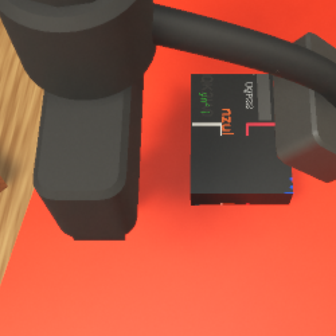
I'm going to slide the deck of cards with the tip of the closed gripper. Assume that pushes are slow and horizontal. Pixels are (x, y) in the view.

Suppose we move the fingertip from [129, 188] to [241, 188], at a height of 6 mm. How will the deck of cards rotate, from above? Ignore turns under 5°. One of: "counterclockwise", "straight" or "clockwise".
counterclockwise

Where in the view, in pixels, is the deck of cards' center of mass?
[238, 138]

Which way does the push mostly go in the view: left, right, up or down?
right
